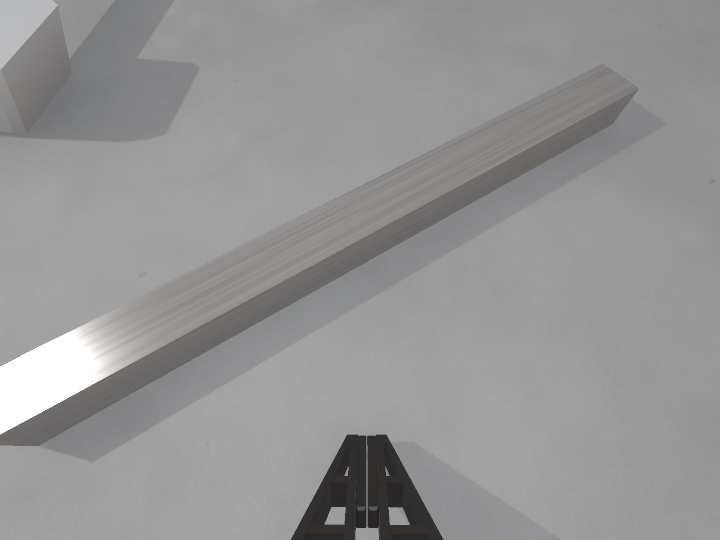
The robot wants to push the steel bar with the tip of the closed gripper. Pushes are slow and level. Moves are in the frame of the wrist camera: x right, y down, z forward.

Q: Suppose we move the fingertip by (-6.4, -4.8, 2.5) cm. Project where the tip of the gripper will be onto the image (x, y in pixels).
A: (176, 265)

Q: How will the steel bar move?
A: It slides, and turns clockwise by about 15° (seen from above).
